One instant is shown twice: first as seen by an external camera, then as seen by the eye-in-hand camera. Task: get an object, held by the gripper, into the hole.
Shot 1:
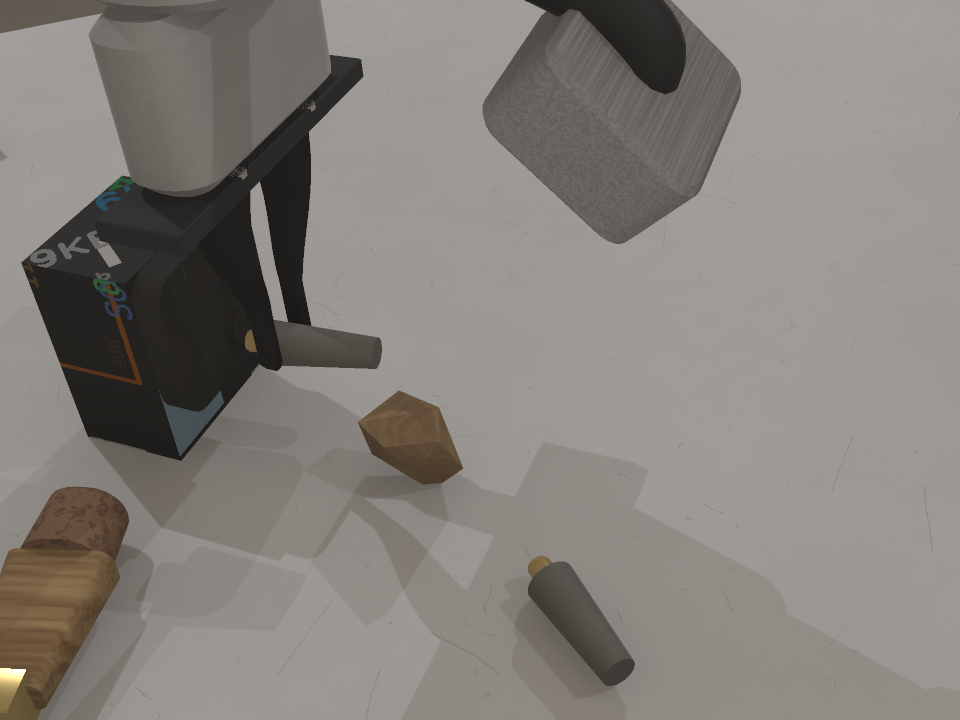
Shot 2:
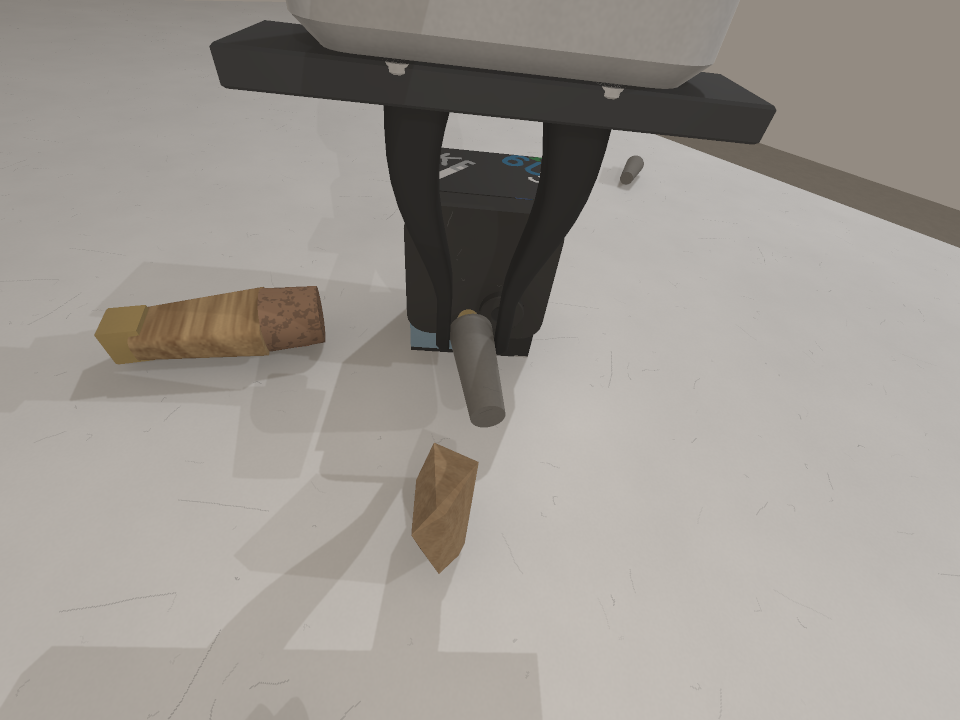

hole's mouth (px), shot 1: (250, 323)
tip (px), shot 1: (249, 340)
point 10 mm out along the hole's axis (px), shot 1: (279, 329)
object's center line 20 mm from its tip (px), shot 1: (315, 346)
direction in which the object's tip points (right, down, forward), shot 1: [-0.97, -0.10, 0.22]
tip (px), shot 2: (467, 316)
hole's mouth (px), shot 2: (501, 314)
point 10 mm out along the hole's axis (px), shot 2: (503, 335)
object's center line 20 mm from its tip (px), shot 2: (477, 363)
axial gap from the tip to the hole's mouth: 7.3 mm
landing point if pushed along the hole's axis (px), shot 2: (467, 301)
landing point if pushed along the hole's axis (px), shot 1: (226, 335)

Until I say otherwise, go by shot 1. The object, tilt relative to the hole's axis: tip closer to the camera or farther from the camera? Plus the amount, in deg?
6° closer

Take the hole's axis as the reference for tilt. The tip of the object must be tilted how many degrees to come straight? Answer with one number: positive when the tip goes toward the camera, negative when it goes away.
-6°

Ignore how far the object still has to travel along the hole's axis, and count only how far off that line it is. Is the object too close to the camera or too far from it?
Too close

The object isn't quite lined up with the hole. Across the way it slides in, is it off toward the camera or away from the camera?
toward

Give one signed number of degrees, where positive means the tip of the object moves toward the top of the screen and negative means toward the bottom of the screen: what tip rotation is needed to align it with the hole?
6

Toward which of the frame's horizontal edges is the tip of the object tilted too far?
Toward the bottom edge

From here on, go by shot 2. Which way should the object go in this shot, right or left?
It should go right.

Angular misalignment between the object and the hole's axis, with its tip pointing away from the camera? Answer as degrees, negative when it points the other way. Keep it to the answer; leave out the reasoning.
-1
